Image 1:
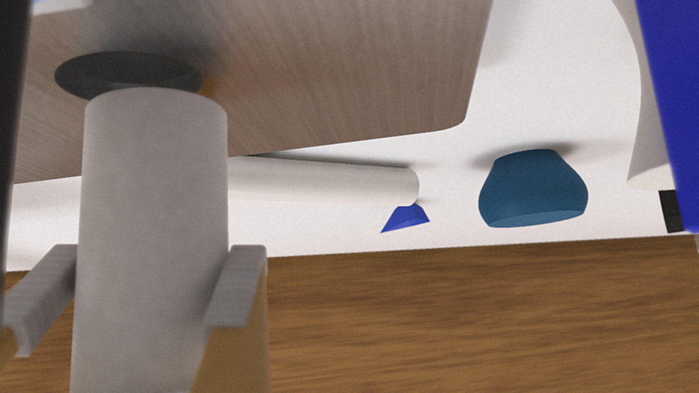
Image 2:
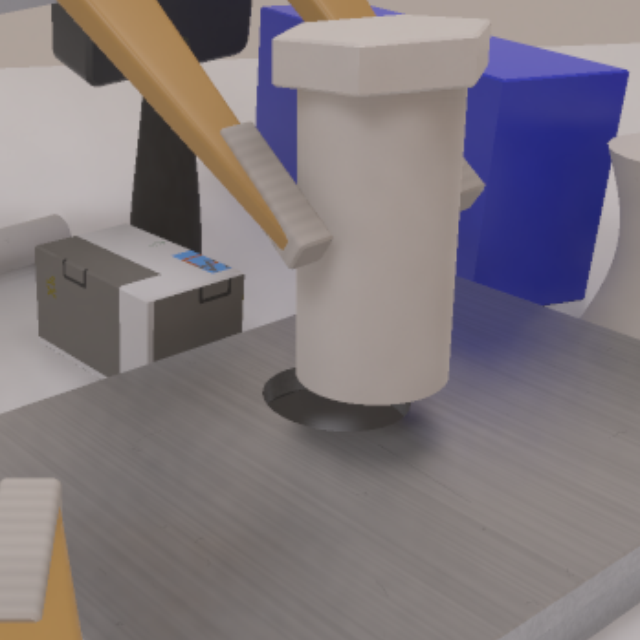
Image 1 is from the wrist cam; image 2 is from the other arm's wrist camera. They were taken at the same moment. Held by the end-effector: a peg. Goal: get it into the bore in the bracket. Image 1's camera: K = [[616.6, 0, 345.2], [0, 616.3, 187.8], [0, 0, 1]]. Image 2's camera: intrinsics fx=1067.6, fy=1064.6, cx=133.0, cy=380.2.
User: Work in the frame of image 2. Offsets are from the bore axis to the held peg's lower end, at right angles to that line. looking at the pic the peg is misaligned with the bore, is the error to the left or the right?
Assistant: to the right

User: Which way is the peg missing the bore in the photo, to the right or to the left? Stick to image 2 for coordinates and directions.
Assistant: It's missing it to the right.

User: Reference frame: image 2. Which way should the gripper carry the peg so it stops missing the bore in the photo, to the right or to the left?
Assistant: It should carry it to the left.

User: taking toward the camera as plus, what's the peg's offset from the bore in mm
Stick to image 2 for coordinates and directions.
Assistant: +1 mm

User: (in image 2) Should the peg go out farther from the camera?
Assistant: Yes

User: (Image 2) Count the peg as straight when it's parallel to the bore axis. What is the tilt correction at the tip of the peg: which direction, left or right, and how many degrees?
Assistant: Left, 4°

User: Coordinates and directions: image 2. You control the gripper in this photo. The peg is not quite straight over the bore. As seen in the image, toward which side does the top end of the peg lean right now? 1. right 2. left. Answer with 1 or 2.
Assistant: 2
